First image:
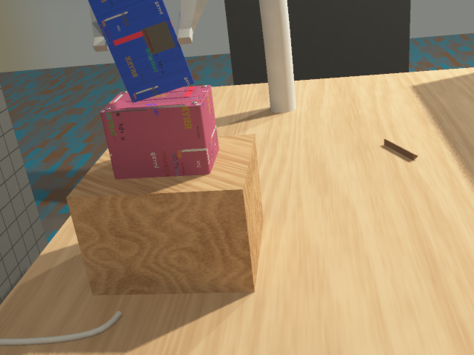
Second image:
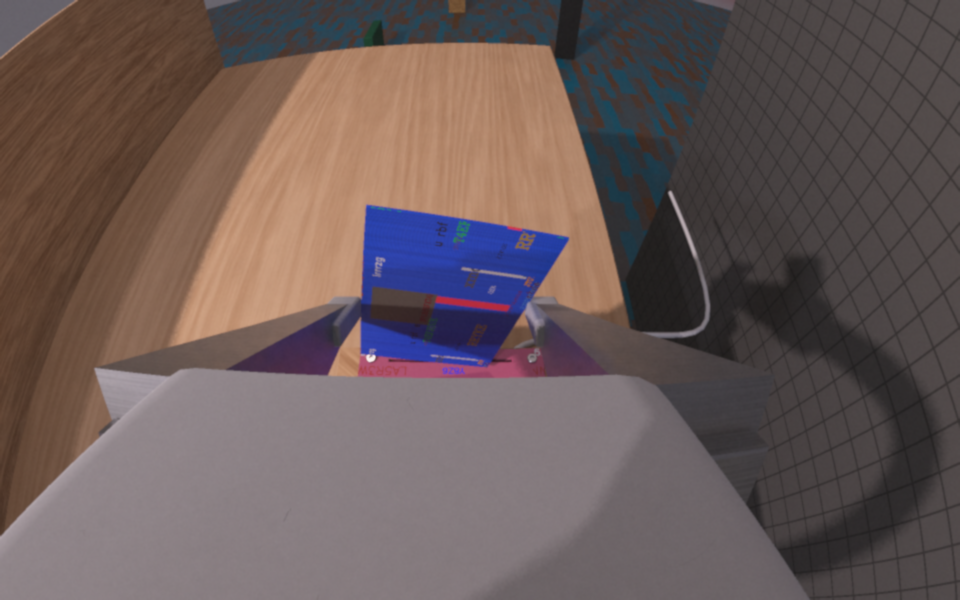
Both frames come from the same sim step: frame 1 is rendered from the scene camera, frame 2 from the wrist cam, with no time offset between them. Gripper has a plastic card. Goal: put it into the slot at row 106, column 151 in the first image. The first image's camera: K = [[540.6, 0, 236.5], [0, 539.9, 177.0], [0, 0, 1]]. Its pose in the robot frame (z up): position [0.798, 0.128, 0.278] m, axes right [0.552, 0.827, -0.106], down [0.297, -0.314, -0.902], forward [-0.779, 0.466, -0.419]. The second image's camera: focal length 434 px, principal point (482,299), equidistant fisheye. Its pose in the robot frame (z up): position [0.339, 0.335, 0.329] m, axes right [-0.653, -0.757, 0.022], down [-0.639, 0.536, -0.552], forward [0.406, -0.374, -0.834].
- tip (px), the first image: (163,93)
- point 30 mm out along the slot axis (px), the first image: (144,69)
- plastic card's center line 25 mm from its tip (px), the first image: (150,63)
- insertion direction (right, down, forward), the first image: [0.11, 0.90, 0.42]
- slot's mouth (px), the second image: (450,360)
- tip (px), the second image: (424,360)
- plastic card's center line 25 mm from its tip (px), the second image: (433,332)
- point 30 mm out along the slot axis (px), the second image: (447,326)
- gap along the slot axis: 9 mm
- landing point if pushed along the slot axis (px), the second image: (426,369)
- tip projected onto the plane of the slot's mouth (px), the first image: (164,103)

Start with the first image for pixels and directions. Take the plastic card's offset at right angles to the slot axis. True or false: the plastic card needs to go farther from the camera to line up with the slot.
False

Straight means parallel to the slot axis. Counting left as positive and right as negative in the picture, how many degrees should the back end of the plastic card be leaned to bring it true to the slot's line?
-12°

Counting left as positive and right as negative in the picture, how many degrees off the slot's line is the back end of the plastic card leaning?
12°

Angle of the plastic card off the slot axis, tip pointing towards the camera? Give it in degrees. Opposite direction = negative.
4

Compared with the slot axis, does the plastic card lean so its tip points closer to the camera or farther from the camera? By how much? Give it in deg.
4° closer

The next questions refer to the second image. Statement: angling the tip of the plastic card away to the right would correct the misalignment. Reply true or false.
true

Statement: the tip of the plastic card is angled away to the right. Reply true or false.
false

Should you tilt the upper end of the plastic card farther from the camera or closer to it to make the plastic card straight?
farther

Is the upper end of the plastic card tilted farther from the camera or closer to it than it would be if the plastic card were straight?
closer
